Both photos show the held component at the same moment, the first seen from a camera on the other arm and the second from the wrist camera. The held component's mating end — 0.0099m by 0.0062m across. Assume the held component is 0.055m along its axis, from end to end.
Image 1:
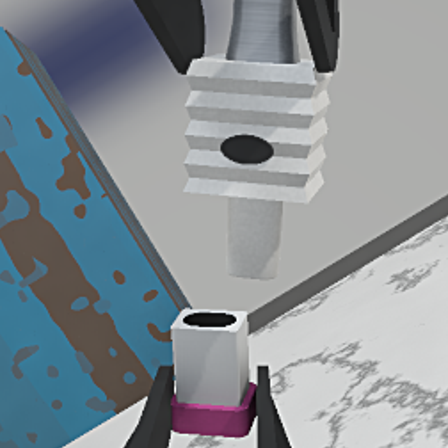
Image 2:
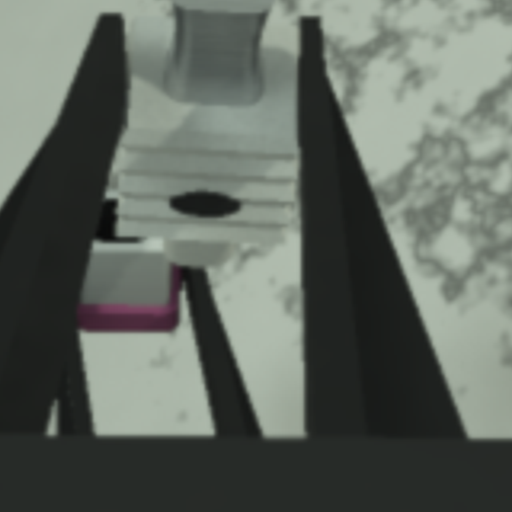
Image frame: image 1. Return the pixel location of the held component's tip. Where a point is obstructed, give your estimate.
(252, 274)
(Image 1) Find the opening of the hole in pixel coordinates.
(209, 319)
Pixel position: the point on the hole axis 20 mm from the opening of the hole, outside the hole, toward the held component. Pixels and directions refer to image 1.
(204, 226)
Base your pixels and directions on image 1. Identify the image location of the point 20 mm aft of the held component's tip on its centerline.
(257, 165)
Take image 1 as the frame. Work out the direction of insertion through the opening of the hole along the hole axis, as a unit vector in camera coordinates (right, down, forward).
[0.03, 0.91, 0.42]
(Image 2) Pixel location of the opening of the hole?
(120, 220)
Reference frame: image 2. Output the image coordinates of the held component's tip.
(198, 248)
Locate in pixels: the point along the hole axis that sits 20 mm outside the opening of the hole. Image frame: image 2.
(113, 149)
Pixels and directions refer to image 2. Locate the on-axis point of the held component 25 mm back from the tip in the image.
(208, 138)
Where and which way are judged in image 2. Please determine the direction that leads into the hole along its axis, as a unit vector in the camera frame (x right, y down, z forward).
[-0.03, 0.61, 0.79]
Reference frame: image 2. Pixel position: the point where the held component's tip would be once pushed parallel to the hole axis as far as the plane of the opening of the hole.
(199, 300)
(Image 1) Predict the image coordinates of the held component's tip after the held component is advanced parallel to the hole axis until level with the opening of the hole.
(254, 349)
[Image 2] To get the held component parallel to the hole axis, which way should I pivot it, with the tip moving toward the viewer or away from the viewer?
Away
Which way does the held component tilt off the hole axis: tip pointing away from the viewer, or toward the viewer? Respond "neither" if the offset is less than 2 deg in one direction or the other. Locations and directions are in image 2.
Toward
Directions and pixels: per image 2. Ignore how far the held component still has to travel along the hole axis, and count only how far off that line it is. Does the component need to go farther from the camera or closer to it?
Farther from the camera, by 14.3 mm.
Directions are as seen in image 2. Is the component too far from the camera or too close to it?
Too close to the camera, by 14.3 mm.
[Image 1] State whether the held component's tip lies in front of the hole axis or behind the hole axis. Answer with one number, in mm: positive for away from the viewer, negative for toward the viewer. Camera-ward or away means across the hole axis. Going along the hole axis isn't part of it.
-15.7
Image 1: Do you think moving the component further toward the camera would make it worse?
Yes
